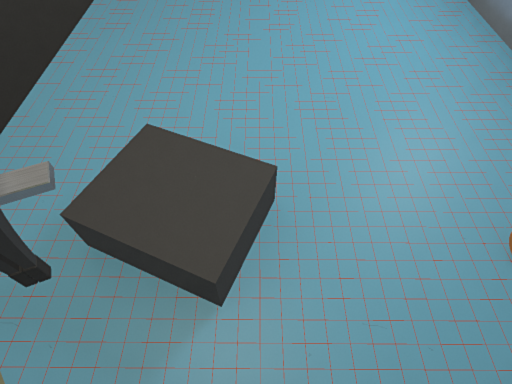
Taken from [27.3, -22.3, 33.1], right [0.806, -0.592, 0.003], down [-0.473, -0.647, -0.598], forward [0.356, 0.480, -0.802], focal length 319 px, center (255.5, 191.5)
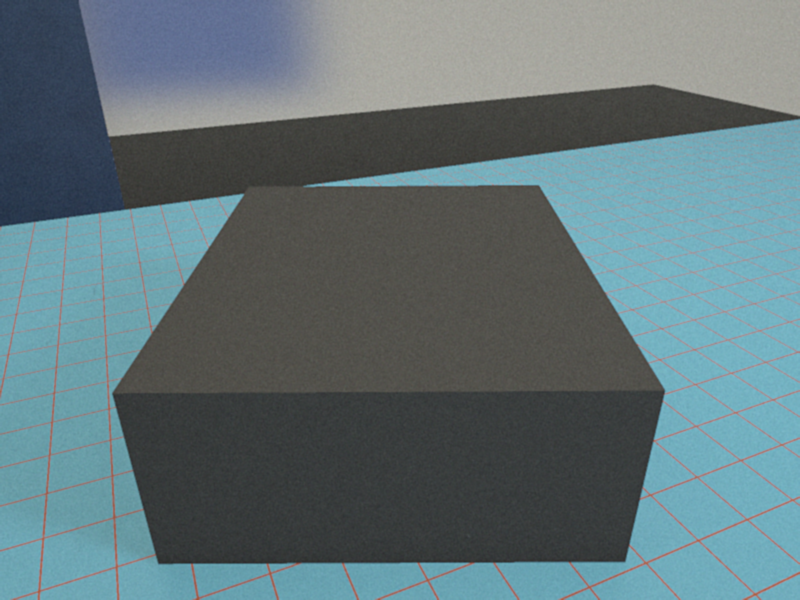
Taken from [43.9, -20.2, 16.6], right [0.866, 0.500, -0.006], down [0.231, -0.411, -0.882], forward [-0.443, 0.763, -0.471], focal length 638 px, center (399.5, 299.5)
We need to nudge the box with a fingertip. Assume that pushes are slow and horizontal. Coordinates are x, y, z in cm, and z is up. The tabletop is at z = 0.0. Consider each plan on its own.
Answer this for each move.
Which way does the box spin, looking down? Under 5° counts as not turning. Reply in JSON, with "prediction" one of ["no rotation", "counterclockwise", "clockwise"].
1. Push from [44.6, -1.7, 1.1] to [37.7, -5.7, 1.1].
{"prediction": "clockwise"}
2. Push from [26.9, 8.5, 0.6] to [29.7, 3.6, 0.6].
{"prediction": "no rotation"}
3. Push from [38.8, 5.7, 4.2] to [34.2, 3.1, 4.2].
{"prediction": "counterclockwise"}
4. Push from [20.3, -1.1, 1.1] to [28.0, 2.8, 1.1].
{"prediction": "clockwise"}
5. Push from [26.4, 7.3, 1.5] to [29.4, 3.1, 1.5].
{"prediction": "no rotation"}
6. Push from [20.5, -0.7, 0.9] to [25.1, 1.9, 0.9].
{"prediction": "clockwise"}
